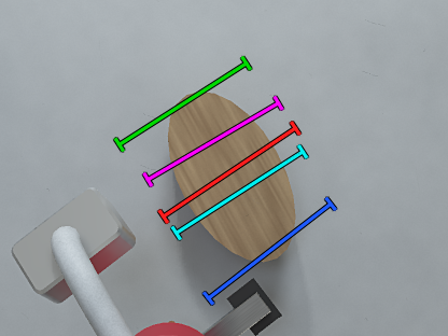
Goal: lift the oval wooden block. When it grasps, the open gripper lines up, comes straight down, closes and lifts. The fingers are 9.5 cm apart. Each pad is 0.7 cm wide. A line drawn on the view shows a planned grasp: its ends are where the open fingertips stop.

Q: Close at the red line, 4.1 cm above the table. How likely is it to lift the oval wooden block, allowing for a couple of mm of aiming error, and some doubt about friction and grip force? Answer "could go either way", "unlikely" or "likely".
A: likely
